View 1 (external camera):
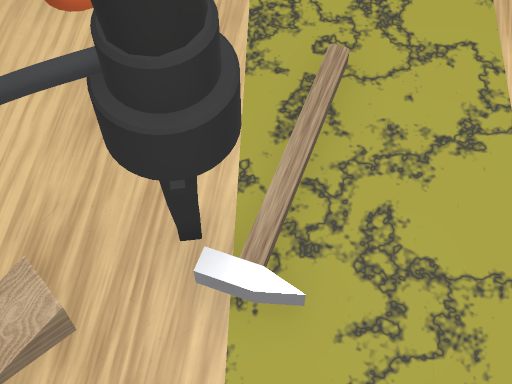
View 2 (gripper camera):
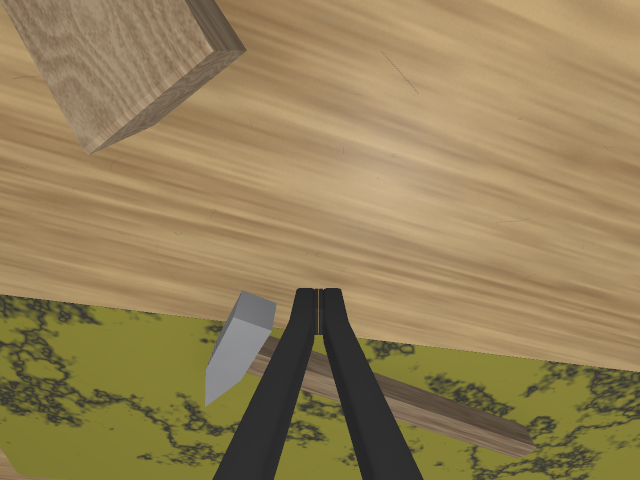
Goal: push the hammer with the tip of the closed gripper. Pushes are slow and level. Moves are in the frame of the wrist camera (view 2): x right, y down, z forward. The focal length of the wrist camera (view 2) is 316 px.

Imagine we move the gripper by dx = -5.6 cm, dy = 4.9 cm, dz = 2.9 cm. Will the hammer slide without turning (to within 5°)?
No.

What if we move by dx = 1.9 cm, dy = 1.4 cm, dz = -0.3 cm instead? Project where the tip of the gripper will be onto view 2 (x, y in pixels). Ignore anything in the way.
(355, 328)
